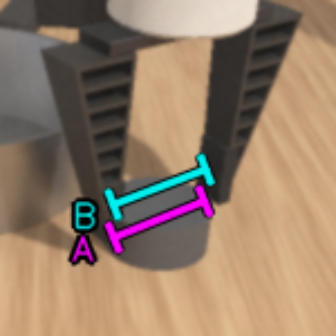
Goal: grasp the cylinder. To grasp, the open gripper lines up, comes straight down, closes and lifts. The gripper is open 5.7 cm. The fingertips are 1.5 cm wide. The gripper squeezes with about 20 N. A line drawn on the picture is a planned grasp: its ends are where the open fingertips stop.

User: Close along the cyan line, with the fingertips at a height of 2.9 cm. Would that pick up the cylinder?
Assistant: No.
